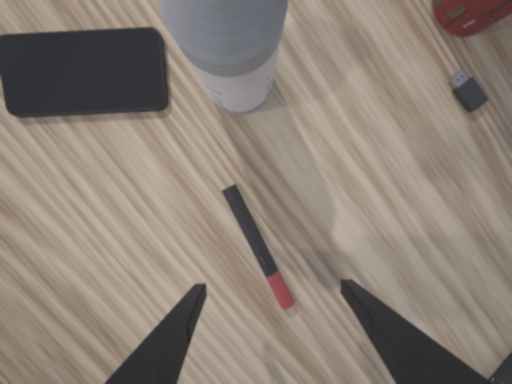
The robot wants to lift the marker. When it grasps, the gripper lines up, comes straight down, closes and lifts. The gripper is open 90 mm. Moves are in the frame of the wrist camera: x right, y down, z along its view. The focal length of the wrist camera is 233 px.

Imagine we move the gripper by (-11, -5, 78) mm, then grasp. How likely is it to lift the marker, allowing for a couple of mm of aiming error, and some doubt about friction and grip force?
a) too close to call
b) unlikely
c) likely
b
